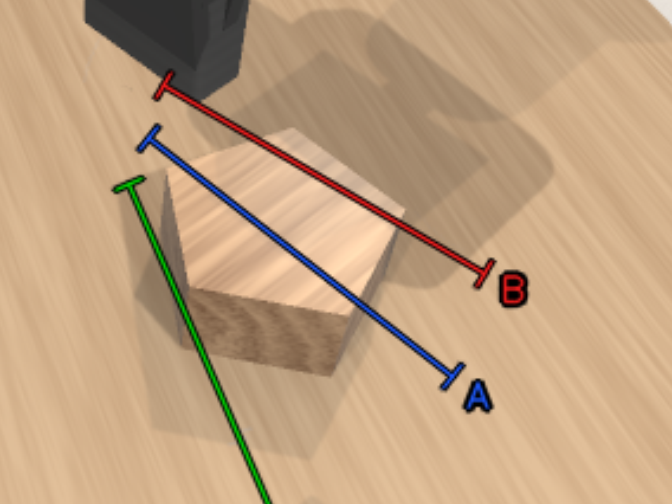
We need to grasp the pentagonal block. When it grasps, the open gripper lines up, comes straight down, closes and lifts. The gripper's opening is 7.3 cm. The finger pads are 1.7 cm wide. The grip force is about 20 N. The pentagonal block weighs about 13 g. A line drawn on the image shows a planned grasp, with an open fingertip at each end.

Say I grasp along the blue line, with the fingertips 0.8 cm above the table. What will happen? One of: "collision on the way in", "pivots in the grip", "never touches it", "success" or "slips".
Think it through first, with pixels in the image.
Open fingertips: (148, 138) and (452, 376)
Way in: clear.
The fingers overlap it by 1.1 cm from their tips.
Width at the pads: 4.1 cm
Once gripped, the pads press on it about 20° from head-on.
Weight: about 13 g
Center of mass: (273, 250), 0.3 cm horizontally from the middle of where it's gripped
The pads can hold that.
Answer: success
